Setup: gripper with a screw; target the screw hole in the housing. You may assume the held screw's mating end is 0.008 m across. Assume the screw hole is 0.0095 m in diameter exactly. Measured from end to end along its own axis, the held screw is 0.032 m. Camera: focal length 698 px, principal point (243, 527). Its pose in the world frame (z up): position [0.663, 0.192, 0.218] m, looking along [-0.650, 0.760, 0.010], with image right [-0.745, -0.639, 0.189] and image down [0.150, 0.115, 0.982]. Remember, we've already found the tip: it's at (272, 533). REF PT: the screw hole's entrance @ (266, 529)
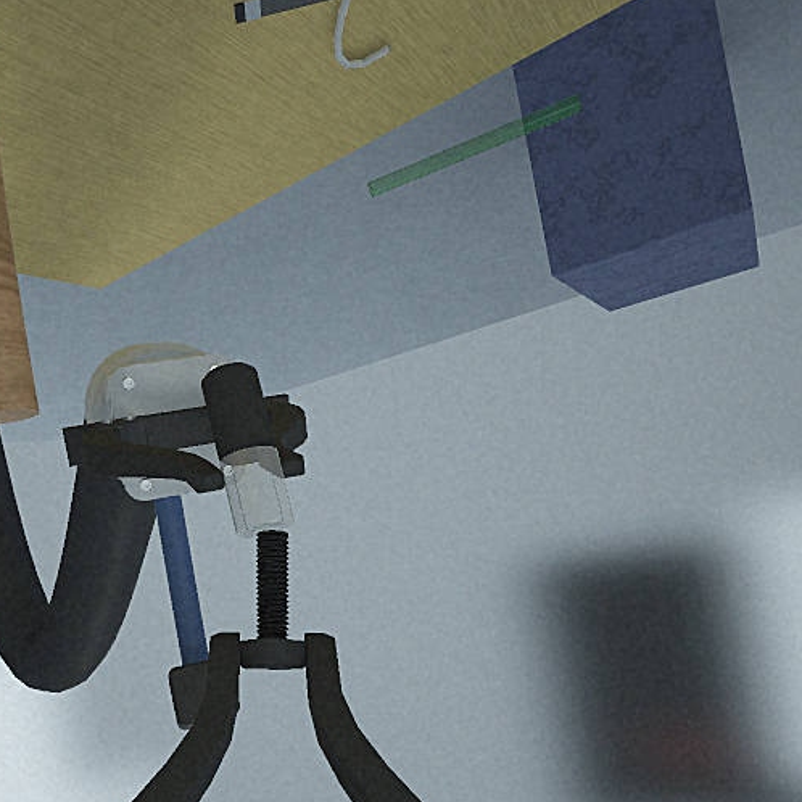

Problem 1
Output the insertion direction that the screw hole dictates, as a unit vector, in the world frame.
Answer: [-0.10, 0.19, -0.98]
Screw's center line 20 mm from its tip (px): (272, 617)
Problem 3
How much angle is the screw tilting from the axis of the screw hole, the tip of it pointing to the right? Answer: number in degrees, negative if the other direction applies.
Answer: 14
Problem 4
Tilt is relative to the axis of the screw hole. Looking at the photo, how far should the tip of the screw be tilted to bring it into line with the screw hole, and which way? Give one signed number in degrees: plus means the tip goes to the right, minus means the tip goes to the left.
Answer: -14°
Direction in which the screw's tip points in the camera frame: [0.01, -0.97, 0.23]
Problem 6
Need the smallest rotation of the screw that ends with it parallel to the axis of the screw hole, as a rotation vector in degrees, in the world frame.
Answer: [7, -11, -3]
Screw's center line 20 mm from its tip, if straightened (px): (292, 615)
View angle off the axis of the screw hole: 79°
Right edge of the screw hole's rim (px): (285, 524)
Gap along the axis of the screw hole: 1.9 mm
